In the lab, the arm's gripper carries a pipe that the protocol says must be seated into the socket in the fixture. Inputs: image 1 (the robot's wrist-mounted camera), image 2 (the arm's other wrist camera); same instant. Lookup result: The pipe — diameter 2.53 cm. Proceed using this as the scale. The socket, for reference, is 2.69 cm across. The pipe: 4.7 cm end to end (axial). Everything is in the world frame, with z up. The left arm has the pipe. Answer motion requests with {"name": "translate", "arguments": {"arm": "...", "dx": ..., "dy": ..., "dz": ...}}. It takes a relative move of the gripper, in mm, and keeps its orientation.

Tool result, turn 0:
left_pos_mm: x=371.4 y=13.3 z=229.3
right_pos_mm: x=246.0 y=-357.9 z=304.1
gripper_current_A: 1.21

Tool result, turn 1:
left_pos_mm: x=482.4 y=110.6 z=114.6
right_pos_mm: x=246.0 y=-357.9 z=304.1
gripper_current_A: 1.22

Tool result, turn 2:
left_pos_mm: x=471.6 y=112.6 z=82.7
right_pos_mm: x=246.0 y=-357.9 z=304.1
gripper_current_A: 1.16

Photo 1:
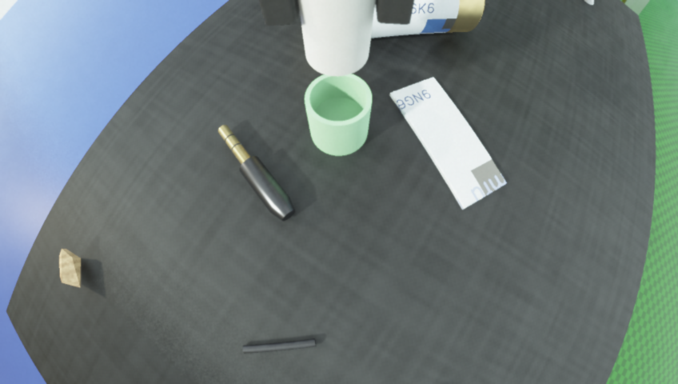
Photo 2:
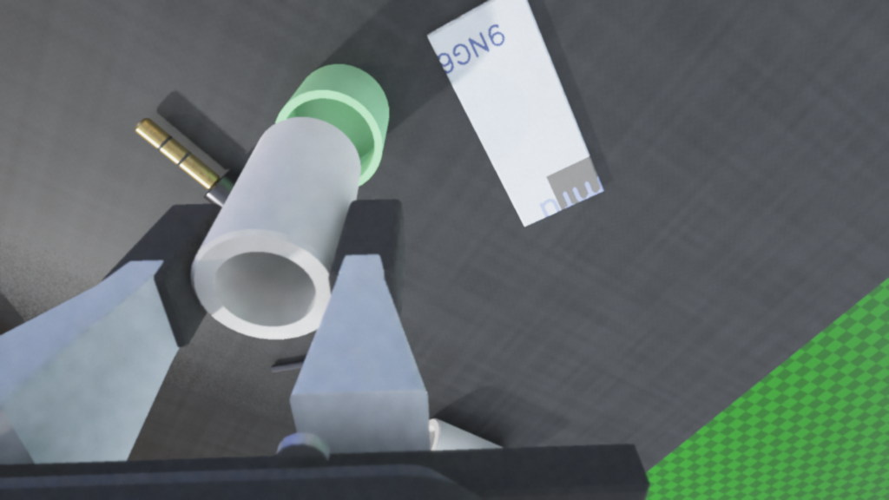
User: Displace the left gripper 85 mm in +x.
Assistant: {"name": "translate", "arguments": {"arm": "left", "dx": 85.0, "dy": 0.0, "dz": 0.0}}

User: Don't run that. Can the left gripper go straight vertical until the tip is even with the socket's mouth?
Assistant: {"name": "translate", "arguments": {"arm": "left", "dx": 0.0, "dy": 0.0, "dz": -26.3}}

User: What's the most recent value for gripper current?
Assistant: 1.16 A
